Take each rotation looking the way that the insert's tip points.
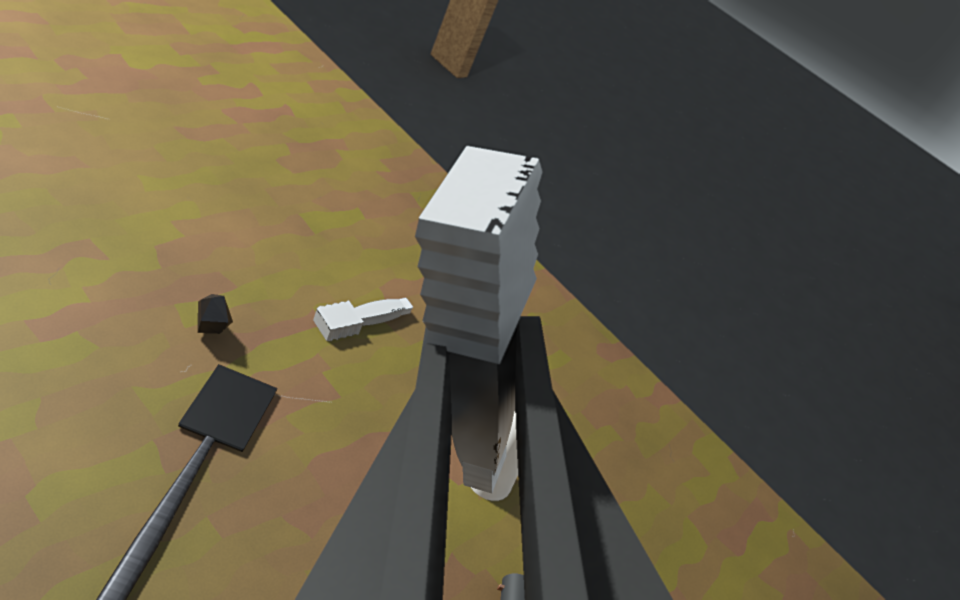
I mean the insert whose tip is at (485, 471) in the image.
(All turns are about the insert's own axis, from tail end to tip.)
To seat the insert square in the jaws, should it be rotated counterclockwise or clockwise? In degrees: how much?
19 degrees counterclockwise

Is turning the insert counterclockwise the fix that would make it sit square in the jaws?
yes
